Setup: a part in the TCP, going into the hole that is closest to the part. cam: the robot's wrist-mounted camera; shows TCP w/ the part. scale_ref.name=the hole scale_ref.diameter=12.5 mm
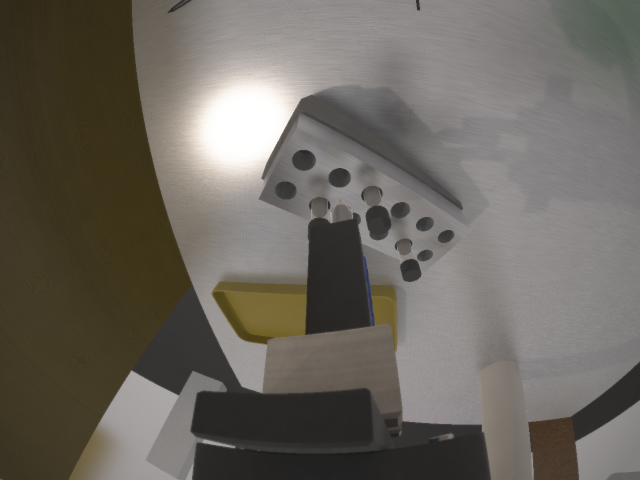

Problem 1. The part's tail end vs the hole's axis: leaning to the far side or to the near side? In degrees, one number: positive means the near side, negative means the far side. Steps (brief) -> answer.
If it were straight, the part would be seen about 36° from end-on
It's seen about 36° from end-on
Its tail end leans 36 - 36 = 0°
=> 0
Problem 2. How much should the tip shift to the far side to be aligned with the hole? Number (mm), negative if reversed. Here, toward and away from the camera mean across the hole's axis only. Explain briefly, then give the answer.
Tip at [340, 201], hole at [339, 178]
Gap along the axis ≈ 23.4 mm
Pushed straight in, it lands at [337, 176]
Its miss has a component of 2.0 px to the near side
Scale that way ≈ 1.57 px/mm
Offset = 2.0 / 1.57 = 1.3 mm
=> 1.3
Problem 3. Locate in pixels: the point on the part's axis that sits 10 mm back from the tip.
[341, 214]
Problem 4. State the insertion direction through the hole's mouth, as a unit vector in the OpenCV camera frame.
[0.00, -0.69, 0.72]
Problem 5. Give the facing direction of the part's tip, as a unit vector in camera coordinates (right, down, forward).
[0.00, -0.69, 0.72]
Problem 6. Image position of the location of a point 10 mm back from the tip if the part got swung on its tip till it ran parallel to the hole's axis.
[341, 214]
